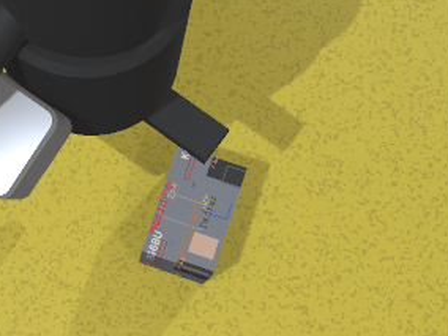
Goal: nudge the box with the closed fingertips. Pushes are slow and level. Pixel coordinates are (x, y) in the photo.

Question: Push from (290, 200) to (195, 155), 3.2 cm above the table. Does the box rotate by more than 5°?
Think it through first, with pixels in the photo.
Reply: In the photo, it goes mostly left.
The center of mass is at (190, 217). Projected to the push's height, it's at (192, 213).
The push's line passes above the center of mass.
Pushing left, above the center of mass, turns it counterclockwise.
Answer: Yes.
